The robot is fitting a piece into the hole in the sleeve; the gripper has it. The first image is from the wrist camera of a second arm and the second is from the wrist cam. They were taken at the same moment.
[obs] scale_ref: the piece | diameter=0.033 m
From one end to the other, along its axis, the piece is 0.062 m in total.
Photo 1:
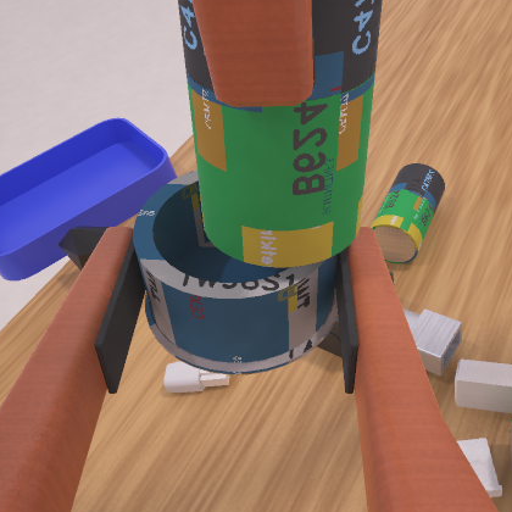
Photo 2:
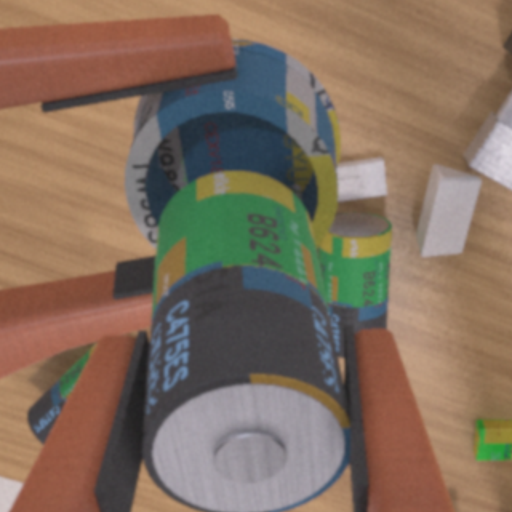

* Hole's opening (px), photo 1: (236, 222)
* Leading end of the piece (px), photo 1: (282, 218)
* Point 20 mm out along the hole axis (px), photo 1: (229, 142)
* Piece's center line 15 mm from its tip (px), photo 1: (281, 155)
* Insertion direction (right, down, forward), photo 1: [0.01, 0.70, 0.72]
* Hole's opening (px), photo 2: (232, 195)
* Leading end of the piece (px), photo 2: (235, 240)
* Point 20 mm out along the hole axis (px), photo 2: (226, 249)
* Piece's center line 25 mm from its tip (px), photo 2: (240, 312)
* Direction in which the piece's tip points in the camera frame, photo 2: [-0.11, -0.67, 0.73]
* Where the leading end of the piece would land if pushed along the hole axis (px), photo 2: (236, 235)
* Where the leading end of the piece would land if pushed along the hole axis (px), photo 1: (282, 225)
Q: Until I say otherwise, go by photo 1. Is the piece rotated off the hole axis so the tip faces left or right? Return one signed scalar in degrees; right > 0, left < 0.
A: -0.9
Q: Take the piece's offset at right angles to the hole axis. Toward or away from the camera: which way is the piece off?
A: Toward the camera
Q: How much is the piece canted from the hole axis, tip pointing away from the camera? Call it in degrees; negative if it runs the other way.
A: -5.2
